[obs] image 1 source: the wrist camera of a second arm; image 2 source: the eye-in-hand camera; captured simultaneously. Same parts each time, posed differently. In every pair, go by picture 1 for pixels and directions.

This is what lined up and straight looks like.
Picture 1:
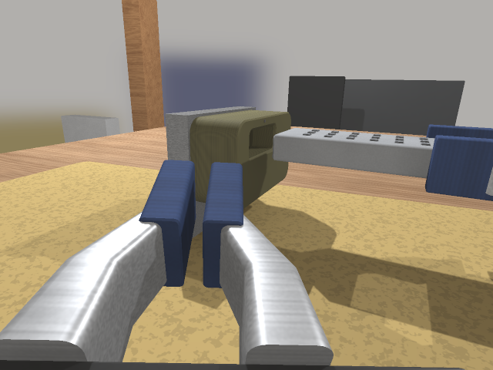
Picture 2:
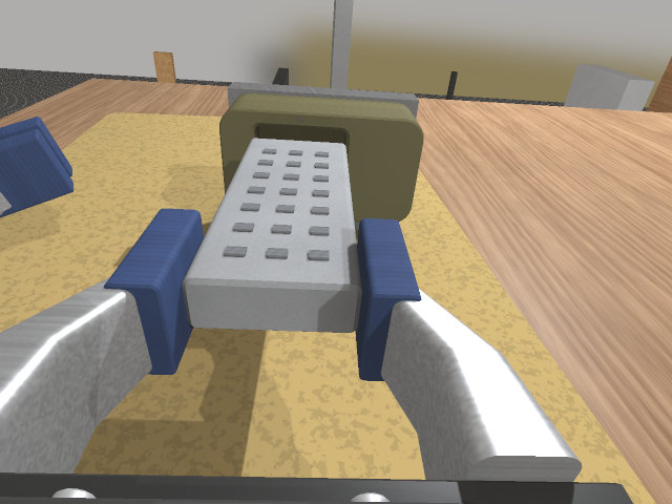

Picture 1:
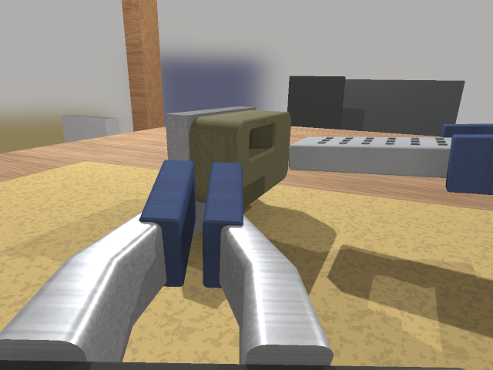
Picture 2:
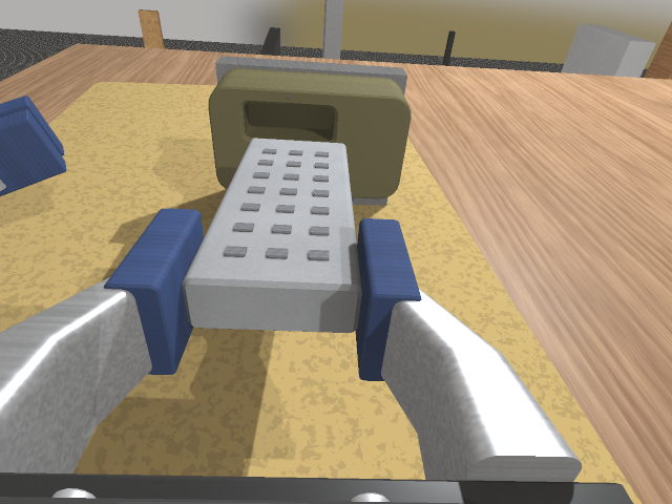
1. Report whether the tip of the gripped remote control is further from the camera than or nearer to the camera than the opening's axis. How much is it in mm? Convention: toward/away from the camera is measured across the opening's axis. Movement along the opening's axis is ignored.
further, 6.3 mm
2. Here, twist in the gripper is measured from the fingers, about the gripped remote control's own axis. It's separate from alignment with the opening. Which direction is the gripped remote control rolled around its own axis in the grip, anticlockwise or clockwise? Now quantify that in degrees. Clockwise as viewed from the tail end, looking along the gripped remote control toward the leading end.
0.0°
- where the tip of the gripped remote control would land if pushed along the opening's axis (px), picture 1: (266, 148)

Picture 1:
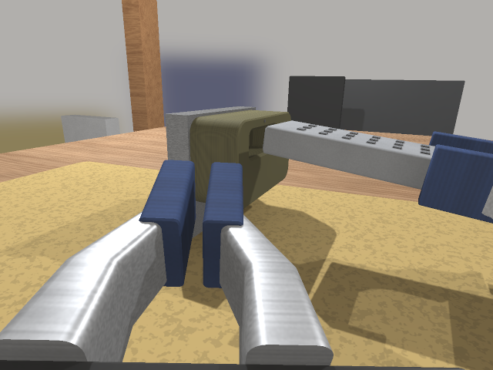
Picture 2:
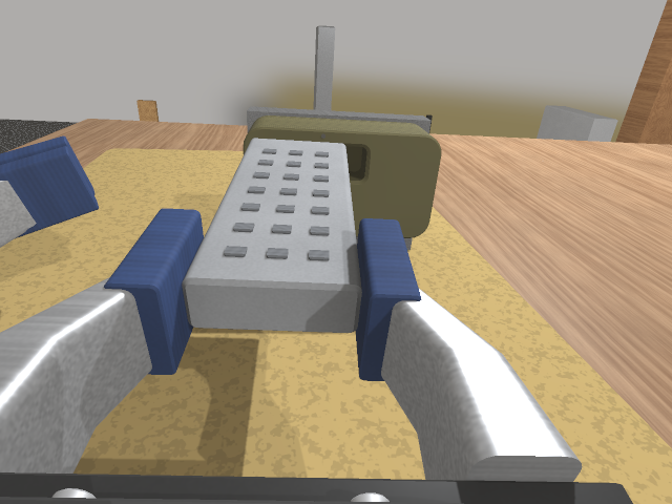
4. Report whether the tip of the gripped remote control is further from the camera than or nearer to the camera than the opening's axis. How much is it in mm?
nearer, 11.9 mm
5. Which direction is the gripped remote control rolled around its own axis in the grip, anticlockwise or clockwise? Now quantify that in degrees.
0.0°
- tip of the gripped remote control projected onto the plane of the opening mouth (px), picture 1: (257, 133)

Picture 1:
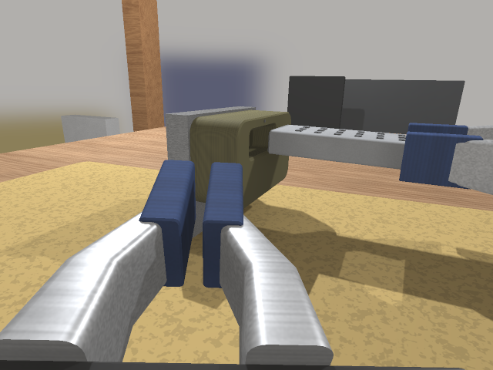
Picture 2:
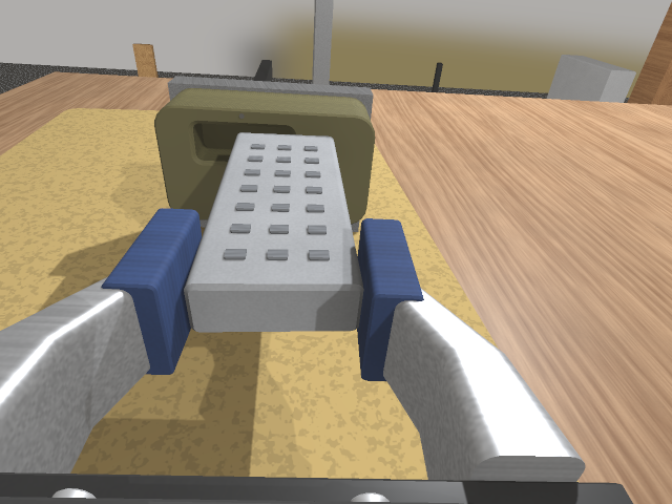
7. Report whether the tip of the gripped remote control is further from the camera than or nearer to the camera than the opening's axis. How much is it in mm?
further, 18.1 mm
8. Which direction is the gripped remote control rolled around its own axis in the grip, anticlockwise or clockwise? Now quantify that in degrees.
clockwise, 0.1°
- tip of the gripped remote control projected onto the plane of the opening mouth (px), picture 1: (273, 137)
